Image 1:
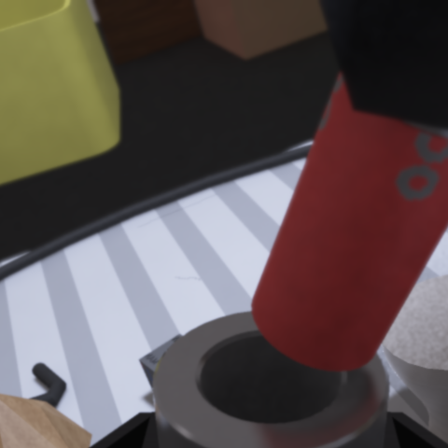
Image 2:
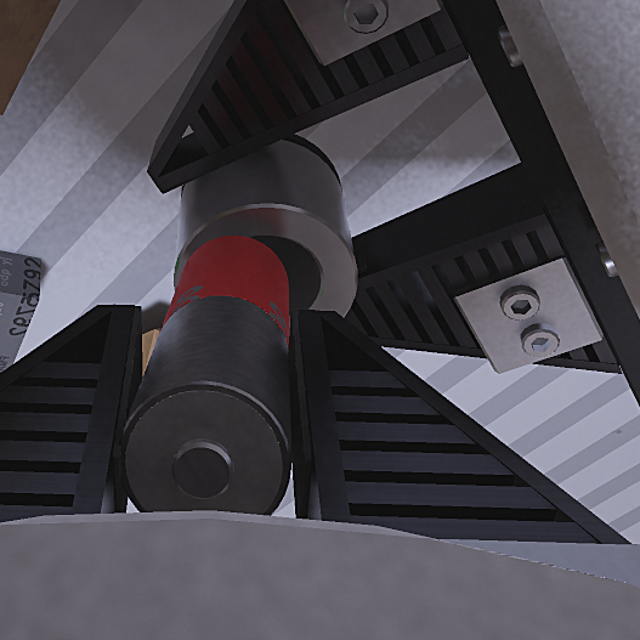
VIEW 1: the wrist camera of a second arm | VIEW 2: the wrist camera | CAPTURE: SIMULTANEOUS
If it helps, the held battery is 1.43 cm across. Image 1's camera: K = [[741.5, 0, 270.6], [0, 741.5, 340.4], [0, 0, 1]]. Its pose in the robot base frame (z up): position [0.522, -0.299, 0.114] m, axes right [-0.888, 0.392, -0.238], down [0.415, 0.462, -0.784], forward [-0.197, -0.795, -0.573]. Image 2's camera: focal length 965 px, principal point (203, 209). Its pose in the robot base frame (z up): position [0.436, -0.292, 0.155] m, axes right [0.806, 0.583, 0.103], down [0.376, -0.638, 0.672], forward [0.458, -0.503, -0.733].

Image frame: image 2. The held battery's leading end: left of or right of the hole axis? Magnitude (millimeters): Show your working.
Leading end at (234, 287), hole at (265, 284)
Gap along the axis ≈ 4.8 mm
Pushed straight in, it lands at (234, 266)
Its miss has a component of 30.4 px left
Scale that way ≈ 7.31 px/mm
Offset = 30.4 / 7.31 = 4.2 mm
=> 4.2 mm left

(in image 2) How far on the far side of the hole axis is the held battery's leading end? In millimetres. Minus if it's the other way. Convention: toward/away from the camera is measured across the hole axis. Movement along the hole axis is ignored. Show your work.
Image 2: leading end at (234, 287), hole at (265, 284)
Image 1: leading end at (314, 324), hole at (271, 372)
Let g be the gap along the axis, d the offset away from image 2's camera, and s the offset to the right in image 2
s ≈ -4.2 mm
In image 2 it looks 0.2 mm out along the axis: 0.58 g + 0.82 d + 0.02 s = 0.2
In image 1 it looks 4.6 mm across the axis (right is positive): -0.88 d - 0.47 s = 4.6
Solving: g = 4.7 mm, d = -3.0 mm
=> -3.0

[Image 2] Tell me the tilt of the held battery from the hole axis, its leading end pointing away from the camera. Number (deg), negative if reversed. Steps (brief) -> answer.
Leading end at (234, 287)
50 mm back along its center line: (203, 465)
If it were straight, that would be at (235, 620)
The difference has a component of 129.4 px toward the camera
At about 8.06 px/mm, that's 129.4 / 8.06 = 16.1 mm
Its back end leans asin(16.1 / 50) = 19° that way, so its leading end points away from the camera
=> 19

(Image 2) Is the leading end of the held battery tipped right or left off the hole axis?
Right
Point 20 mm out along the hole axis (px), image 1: (271, 201)
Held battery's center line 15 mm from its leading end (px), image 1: (369, 208)
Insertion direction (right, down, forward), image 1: [0.00, 0.81, 0.58]
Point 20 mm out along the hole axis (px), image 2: (270, 381)
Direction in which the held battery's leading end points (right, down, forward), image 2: [0.08, -0.21, 0.97]
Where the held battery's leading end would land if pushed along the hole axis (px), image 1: (313, 359)
